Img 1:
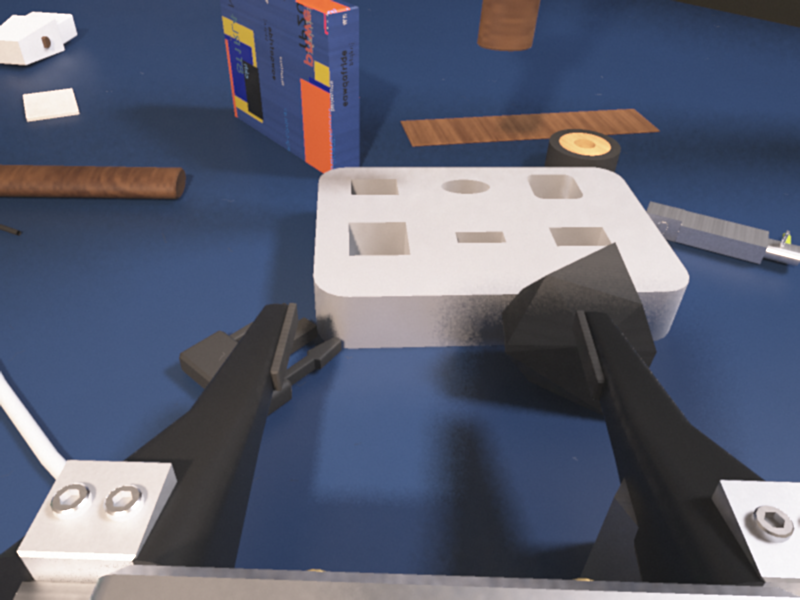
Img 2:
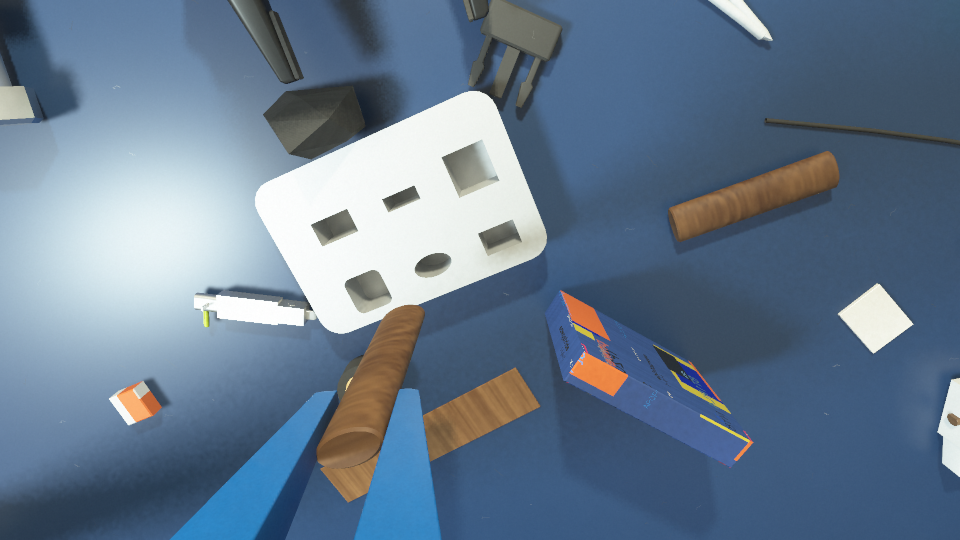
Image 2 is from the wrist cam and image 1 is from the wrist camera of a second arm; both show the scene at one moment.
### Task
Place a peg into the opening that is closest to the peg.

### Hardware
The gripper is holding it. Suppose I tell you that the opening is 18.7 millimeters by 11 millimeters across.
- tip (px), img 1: [504, 46]
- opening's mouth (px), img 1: [465, 186]
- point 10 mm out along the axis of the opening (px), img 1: [468, 162]
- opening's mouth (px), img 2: [432, 265]
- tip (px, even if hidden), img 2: [403, 318]
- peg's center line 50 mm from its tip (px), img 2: [373, 389]
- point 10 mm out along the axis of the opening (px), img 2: [430, 272]
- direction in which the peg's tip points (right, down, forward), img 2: [0.03, -0.33, 0.95]
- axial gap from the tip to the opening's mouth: 51 mm
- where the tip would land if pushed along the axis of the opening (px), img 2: [419, 275]
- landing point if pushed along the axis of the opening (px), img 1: [485, 184]

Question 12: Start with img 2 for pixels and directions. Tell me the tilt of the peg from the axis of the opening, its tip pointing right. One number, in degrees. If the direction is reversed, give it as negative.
1.0

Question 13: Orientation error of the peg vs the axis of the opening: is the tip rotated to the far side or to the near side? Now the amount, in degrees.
near side, 1.1°

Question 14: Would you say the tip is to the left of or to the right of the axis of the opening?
left

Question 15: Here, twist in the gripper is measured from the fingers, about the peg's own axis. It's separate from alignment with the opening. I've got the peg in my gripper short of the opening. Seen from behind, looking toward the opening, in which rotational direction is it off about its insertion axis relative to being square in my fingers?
Counter-clockwise

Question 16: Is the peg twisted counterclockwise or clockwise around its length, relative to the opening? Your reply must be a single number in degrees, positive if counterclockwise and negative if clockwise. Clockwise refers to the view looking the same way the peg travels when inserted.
2.1

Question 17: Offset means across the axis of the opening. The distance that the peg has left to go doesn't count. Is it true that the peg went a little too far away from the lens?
Yes

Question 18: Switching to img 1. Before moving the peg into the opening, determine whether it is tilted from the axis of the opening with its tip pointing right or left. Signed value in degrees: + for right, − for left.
-1.4
